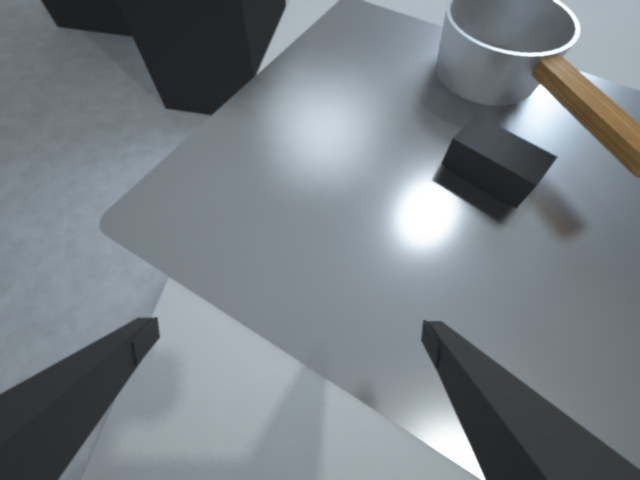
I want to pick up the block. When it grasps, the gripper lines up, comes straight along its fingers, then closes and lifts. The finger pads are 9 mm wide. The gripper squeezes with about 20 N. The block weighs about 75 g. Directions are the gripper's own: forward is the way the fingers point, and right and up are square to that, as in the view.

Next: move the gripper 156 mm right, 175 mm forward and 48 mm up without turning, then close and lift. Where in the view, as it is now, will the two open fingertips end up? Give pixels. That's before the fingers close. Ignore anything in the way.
(433, 170) and (554, 171)

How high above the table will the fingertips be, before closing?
10 mm

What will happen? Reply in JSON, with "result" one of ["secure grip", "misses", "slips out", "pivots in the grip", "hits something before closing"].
{"result": "secure grip"}
